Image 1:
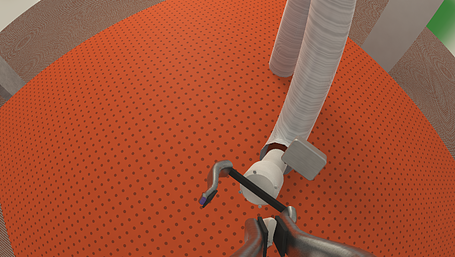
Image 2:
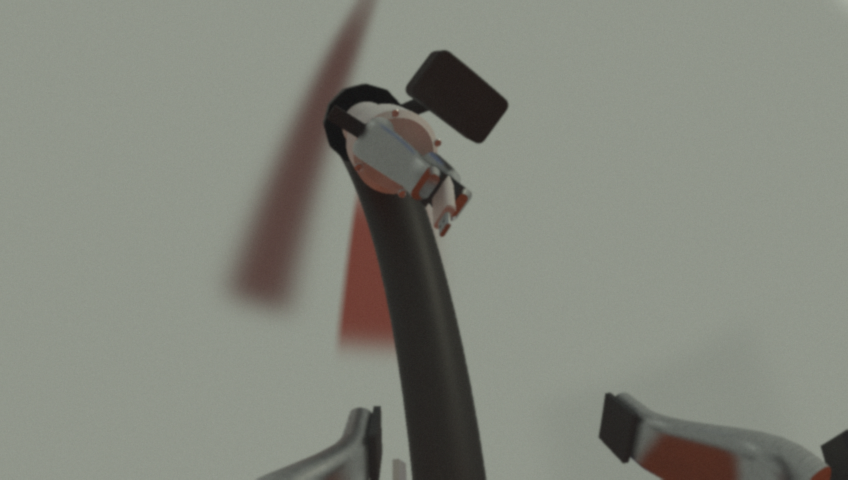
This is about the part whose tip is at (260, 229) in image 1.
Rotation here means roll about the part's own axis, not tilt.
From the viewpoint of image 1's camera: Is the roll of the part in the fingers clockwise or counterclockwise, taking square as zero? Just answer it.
clockwise
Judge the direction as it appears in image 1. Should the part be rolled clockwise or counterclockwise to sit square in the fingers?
counterclockwise
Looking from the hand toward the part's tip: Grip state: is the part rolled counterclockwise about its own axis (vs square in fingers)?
no
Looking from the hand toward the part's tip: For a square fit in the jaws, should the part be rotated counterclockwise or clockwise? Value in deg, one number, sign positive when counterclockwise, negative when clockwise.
18
